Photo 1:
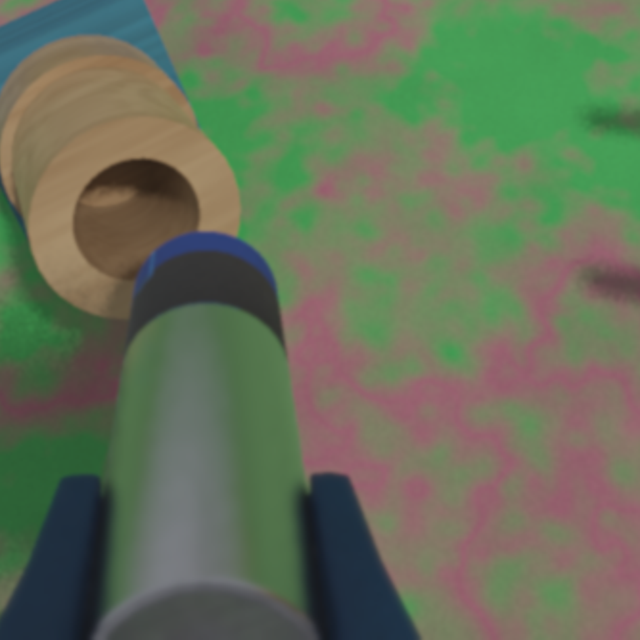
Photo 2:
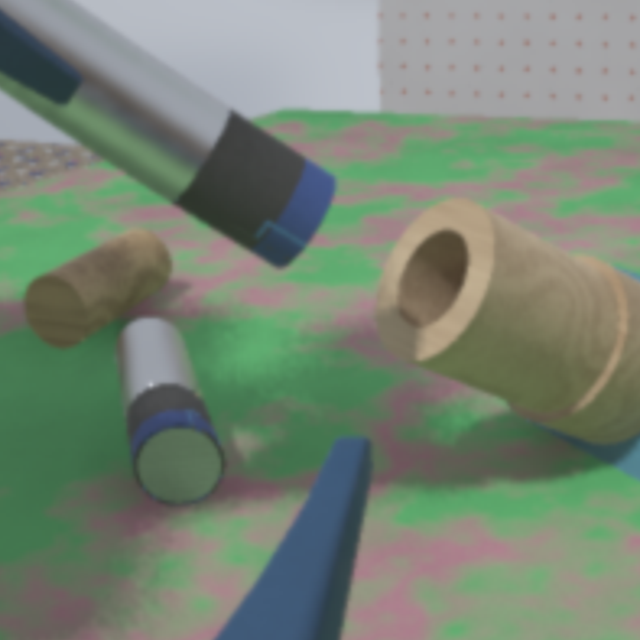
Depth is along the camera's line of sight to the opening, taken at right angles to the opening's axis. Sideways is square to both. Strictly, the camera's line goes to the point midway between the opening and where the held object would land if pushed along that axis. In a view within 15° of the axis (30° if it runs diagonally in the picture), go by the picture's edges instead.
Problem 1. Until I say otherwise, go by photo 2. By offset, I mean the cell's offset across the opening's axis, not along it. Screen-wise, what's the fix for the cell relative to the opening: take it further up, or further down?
Take it further up on the screen.
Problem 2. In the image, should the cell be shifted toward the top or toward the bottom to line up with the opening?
Toward the top
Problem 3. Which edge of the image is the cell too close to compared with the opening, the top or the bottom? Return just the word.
bottom
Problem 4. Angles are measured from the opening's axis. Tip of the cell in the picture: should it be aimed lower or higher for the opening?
higher
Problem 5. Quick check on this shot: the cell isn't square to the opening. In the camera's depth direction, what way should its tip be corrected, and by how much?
Away from the camera, 12.9°
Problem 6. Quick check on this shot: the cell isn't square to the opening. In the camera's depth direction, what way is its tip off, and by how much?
Toward the camera, 12.9°
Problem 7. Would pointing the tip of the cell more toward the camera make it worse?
Yes
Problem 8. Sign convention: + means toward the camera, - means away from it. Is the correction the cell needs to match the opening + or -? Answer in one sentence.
The correction is -.
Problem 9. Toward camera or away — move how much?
3.1 mm away from the camera.
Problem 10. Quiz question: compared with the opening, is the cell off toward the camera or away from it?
Toward it
